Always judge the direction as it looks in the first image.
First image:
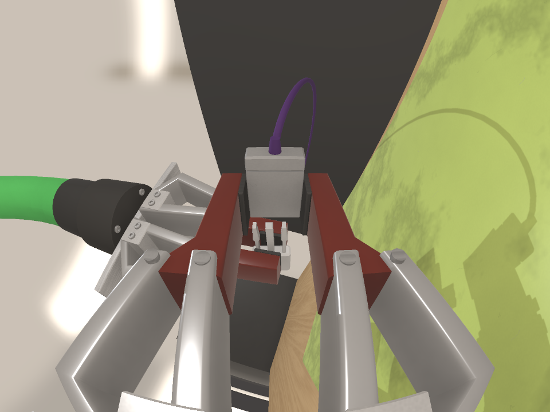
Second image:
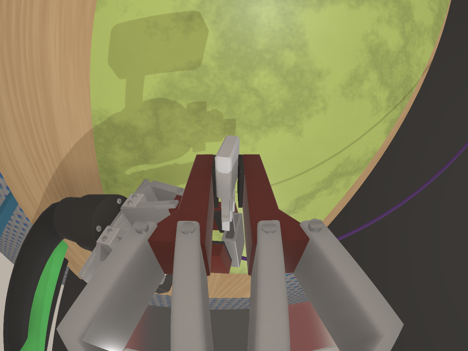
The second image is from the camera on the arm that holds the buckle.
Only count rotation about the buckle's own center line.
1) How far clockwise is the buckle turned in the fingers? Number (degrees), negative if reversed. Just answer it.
-12

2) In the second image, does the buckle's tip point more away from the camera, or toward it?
away

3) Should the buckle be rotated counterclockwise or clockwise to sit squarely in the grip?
clockwise
